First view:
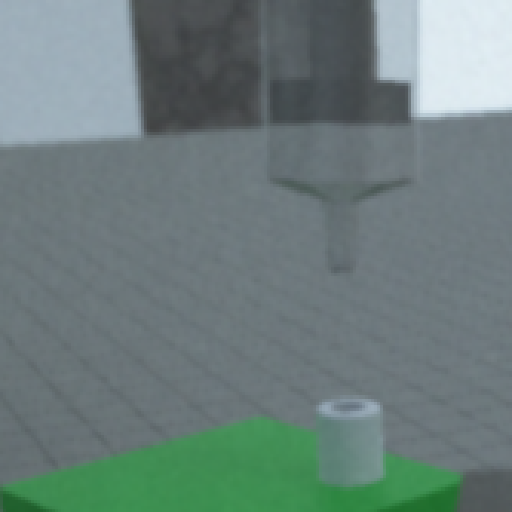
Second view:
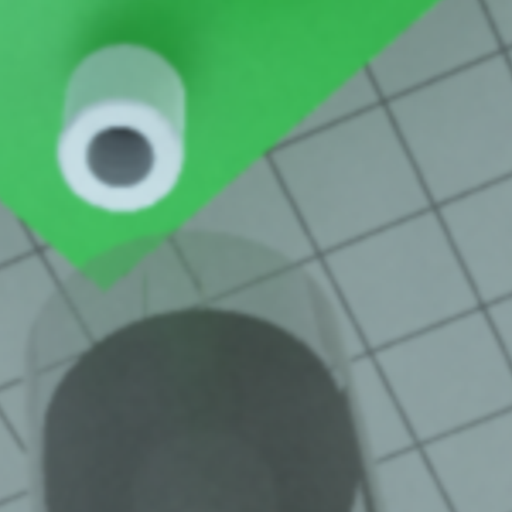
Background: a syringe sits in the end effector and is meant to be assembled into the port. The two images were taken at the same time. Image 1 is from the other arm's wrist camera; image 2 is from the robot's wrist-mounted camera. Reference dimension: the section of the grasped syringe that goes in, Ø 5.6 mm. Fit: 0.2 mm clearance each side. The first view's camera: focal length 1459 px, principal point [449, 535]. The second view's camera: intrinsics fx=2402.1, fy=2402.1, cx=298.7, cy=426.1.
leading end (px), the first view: [342, 269]
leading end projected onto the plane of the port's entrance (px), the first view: [349, 398]
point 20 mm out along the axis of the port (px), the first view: [340, 281]
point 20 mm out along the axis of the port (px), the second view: [108, 270]
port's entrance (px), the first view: [347, 406]
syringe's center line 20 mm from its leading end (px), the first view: [340, 137]

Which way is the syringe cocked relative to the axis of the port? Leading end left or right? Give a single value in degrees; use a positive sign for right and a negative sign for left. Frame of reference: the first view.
-3

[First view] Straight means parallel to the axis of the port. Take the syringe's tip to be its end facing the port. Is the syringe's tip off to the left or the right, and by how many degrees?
The left, 3°

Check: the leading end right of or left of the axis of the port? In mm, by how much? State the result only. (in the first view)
0.3 mm right
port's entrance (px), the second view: [120, 157]
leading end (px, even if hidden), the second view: [171, 275]
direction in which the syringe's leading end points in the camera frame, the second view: [-0.12, -0.56, 0.82]

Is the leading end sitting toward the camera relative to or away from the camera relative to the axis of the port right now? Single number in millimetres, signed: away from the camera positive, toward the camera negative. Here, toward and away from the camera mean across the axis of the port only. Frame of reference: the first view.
4.9

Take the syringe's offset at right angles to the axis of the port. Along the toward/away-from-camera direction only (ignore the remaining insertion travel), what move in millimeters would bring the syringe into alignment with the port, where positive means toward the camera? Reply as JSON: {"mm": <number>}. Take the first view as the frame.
{"mm": 4.9}
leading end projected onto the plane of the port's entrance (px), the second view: [177, 156]

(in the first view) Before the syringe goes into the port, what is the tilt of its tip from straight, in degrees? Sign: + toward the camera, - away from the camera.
+5°

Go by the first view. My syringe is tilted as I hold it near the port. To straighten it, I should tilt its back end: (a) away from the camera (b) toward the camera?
b
